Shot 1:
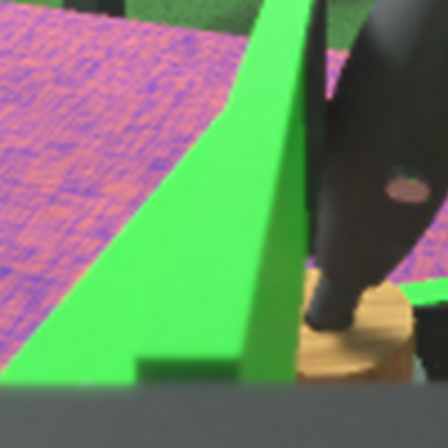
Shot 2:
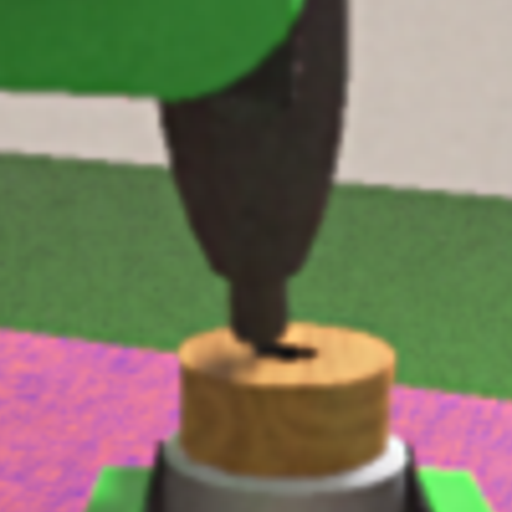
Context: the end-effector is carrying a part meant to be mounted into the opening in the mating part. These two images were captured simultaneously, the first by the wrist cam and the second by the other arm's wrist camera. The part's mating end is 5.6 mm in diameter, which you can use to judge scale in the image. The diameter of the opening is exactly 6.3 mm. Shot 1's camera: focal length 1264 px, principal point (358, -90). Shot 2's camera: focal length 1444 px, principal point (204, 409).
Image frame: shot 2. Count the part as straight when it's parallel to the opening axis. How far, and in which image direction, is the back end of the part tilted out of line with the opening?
2° to the left
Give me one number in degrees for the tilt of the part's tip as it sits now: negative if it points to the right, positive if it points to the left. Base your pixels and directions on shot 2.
-2°
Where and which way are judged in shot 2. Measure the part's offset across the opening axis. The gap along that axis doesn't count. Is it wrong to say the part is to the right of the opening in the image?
Yes
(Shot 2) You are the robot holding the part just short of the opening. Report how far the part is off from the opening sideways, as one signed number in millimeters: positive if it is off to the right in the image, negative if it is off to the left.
-2.5 mm
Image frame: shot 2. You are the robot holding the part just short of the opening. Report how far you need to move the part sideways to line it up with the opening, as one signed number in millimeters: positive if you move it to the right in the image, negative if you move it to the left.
+2.5 mm
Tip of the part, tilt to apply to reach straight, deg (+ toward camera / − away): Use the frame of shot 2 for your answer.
18°
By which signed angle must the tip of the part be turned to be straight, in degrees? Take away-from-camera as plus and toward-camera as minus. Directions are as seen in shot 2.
-18°
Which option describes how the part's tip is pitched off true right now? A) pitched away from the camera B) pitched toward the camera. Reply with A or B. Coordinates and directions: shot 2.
A
